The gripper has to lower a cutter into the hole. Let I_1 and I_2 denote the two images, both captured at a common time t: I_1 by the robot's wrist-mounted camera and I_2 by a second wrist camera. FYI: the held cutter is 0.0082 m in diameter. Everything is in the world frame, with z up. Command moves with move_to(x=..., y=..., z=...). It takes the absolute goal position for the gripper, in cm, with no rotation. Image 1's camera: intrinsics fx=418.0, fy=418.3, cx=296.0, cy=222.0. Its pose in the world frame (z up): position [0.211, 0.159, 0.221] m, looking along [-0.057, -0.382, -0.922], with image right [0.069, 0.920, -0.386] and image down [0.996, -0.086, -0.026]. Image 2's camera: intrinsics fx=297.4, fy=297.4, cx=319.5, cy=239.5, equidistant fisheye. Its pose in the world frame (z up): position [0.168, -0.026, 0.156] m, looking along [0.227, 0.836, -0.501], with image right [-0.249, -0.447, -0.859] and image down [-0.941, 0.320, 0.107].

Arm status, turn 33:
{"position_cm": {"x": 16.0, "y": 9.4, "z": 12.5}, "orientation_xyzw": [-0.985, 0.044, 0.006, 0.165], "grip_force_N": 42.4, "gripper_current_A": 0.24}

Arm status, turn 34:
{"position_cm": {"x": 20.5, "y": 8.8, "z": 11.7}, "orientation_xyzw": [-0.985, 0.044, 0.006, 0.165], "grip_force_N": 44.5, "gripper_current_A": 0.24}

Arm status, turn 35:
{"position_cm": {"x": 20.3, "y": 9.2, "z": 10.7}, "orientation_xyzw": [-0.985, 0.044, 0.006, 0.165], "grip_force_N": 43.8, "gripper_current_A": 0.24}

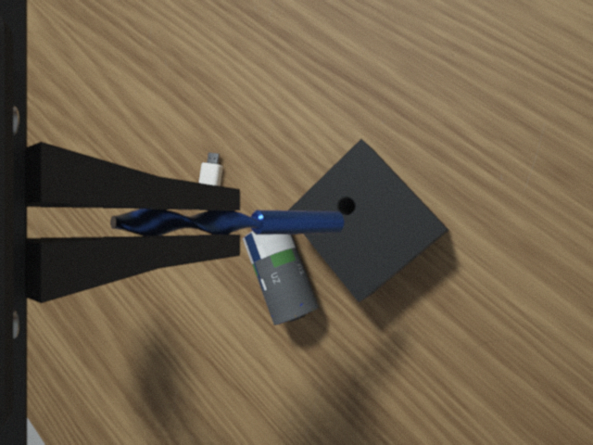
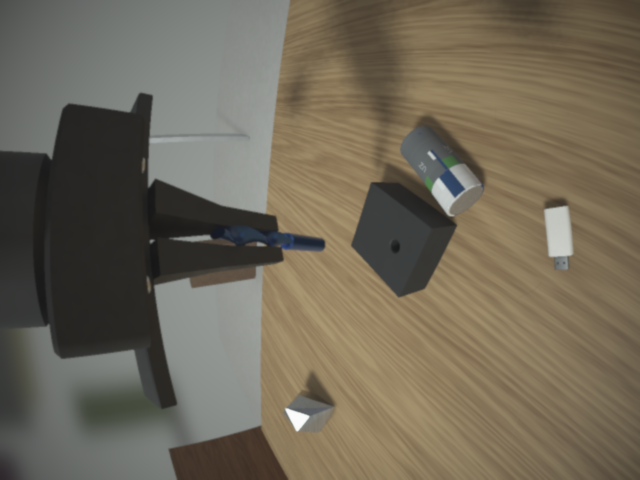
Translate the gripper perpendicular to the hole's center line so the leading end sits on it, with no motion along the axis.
move_to(x=19.3, y=8.3, z=10.7)
